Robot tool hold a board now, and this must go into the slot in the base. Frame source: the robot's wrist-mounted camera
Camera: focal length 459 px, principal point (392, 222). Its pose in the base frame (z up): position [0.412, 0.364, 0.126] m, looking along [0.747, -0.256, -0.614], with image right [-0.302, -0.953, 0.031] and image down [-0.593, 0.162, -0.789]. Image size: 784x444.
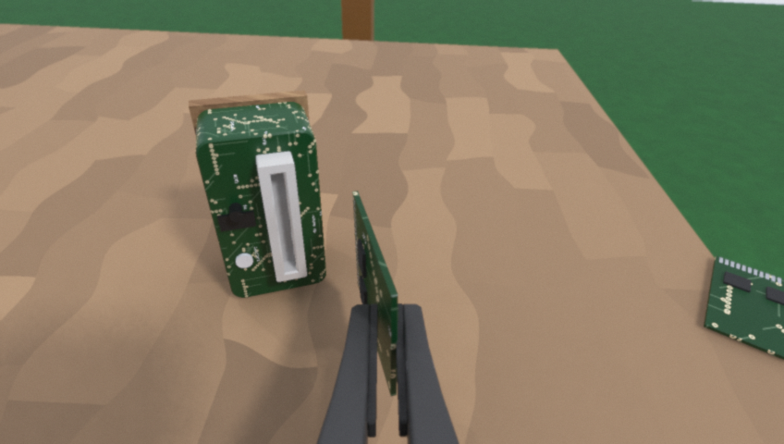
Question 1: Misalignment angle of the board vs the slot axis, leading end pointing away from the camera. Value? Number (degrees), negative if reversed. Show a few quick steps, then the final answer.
If it were straight, the board would be seen about 42° from end-on
It's seen about 39° from end-on
Its back end leans 42 - 39 = 3° towards the camera, so its leading end points away from the camera
So: 3
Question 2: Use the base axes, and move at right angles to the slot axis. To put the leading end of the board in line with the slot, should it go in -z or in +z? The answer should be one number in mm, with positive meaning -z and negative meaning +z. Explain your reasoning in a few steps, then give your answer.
Move right ≈ -20.3 mm, along [0.00, -0.99, 0.16]
Move away from the camera ≈ -6.3 mm, along [0.00, -0.16, -0.99]
z: -20.3 × 0.16 + -6.3 × -0.99 = 3.0 mm
So: -3.0
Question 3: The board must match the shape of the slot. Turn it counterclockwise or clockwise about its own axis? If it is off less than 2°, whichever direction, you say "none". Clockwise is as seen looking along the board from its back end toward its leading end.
none
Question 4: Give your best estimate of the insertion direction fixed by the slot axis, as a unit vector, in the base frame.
[1.00, 0.00, 0.00]
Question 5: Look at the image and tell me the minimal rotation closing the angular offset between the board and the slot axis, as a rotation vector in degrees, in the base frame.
[0, -3, 3]
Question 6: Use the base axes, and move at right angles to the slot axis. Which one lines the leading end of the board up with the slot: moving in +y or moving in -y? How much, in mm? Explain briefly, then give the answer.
Move right ≈ -20.3 mm, along [0.00, -0.99, 0.16]
Move away from the camera ≈ -6.3 mm, along [0.00, -0.16, -0.99]
y: -20.3 × -0.99 + -6.3 × -0.16 = 21.1 mm
So: +y, 21.1 mm
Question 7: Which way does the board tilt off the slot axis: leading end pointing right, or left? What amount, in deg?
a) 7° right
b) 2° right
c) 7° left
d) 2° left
b
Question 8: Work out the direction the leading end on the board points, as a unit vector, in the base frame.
[1.00, -0.05, -0.05]
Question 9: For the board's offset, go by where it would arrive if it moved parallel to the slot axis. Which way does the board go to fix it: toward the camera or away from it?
Toward the camera, 6.3 mm.
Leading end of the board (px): (357, 240)
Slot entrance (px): (284, 227)
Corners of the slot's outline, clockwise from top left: (270, 175), (284, 174), (297, 271), (285, 273)
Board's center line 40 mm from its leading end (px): (389, 337)
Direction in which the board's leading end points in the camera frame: [-0.26, -0.56, 0.79]
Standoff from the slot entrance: 8.5 mm
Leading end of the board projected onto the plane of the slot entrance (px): (351, 224)
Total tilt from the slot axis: 4°
